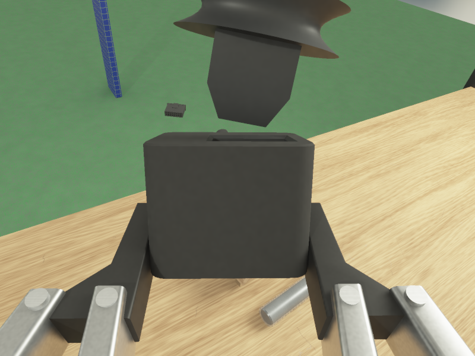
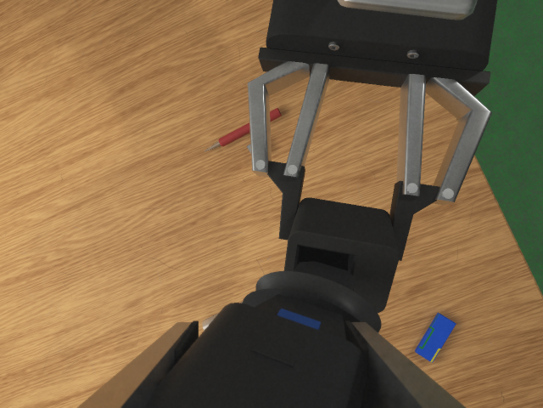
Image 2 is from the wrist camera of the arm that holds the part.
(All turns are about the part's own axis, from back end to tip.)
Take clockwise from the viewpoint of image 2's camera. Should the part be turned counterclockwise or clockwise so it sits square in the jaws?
Counterclockwise

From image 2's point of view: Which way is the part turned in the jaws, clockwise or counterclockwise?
Clockwise

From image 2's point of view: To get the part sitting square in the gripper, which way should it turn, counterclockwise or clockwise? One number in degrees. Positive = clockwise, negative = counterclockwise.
-6.7
